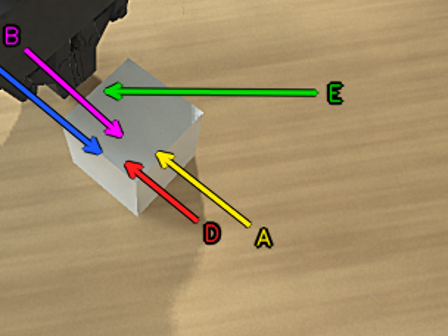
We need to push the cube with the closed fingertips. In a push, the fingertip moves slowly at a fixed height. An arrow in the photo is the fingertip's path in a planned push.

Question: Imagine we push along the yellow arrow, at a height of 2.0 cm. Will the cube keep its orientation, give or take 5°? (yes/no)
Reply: yes
